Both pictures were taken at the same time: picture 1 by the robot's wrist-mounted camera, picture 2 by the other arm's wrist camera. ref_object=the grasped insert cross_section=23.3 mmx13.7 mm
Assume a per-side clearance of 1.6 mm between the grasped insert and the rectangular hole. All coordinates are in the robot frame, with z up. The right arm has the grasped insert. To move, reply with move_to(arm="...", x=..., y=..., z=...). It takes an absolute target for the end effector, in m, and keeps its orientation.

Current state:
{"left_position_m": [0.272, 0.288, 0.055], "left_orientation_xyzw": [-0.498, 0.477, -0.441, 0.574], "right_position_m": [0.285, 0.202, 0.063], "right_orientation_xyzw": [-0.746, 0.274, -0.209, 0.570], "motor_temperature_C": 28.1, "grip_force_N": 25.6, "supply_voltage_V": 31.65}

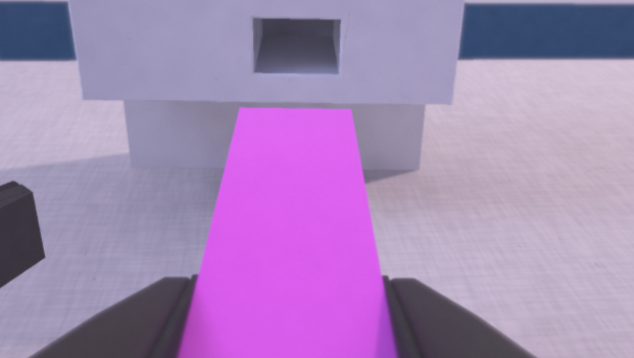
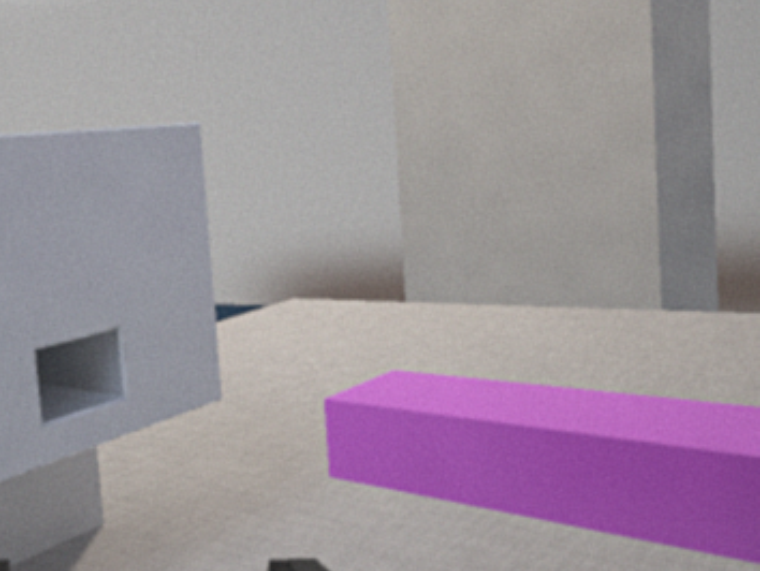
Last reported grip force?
25.6 N
